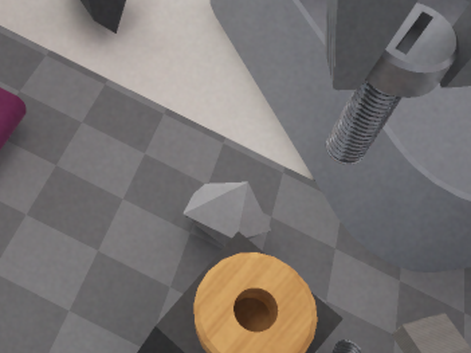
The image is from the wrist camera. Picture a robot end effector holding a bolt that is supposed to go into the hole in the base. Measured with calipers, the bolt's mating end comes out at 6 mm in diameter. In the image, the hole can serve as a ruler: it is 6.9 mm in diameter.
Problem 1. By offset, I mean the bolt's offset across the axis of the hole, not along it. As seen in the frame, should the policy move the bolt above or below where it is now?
Below
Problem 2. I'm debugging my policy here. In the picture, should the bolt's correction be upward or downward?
Downward
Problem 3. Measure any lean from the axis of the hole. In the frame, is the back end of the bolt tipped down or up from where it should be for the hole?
up
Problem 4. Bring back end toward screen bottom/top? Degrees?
Toward screen bottom, 16°
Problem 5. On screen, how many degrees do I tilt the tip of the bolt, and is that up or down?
16°, up
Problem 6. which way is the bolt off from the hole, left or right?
right
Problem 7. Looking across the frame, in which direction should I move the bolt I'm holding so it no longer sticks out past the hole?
To the left.
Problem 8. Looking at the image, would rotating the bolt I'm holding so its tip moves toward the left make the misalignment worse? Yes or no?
Yes
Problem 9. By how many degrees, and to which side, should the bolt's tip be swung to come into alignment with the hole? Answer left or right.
10 degrees, right
